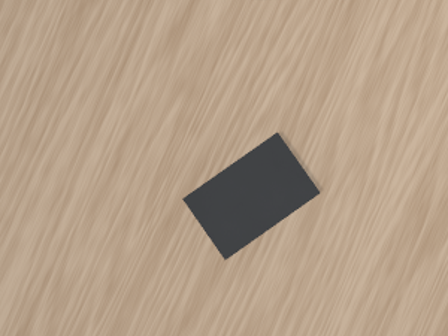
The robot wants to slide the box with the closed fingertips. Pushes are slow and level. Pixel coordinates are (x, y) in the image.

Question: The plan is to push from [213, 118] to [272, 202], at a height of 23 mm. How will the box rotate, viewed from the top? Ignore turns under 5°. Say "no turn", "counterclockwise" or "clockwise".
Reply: clockwise
